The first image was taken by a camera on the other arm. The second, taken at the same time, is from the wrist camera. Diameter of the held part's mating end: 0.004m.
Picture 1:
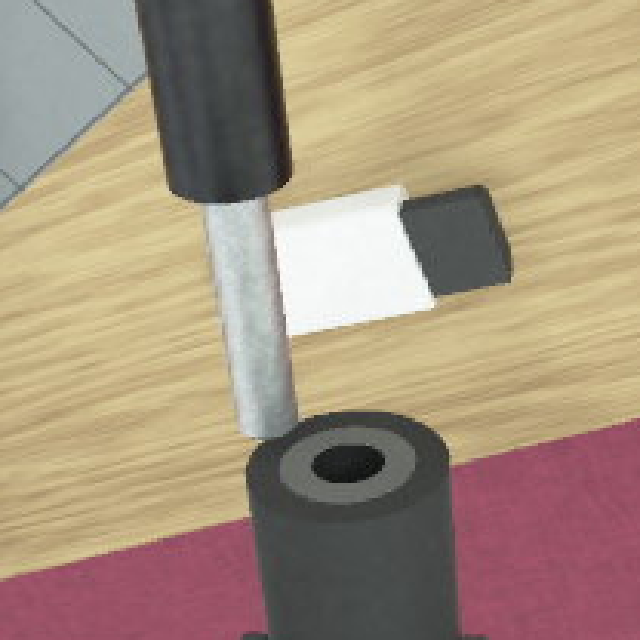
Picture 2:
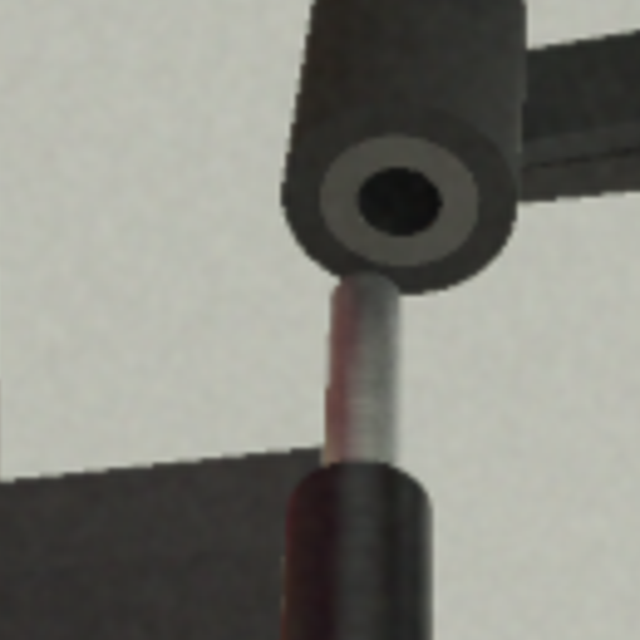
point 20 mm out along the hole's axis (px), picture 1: (318, 169)
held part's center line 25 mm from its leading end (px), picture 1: (213, 61)
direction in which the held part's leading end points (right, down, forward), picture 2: [-0.02, -0.66, 0.75]

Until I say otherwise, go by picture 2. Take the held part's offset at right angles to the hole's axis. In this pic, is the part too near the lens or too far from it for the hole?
Too far

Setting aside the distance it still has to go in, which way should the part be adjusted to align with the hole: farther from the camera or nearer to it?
Nearer
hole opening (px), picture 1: (348, 463)
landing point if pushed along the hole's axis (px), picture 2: (367, 283)
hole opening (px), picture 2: (399, 201)
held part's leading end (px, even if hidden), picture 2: (366, 294)
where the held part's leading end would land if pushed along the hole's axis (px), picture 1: (271, 441)
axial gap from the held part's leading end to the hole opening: 1.1 mm

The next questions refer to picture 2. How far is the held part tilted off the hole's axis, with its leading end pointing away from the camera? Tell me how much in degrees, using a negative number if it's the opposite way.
0
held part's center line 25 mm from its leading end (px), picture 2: (357, 612)
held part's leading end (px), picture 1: (269, 427)

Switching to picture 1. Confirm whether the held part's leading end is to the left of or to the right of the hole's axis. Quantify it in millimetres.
left, 4.7 mm

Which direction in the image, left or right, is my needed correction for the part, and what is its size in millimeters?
Right, 4.7 mm
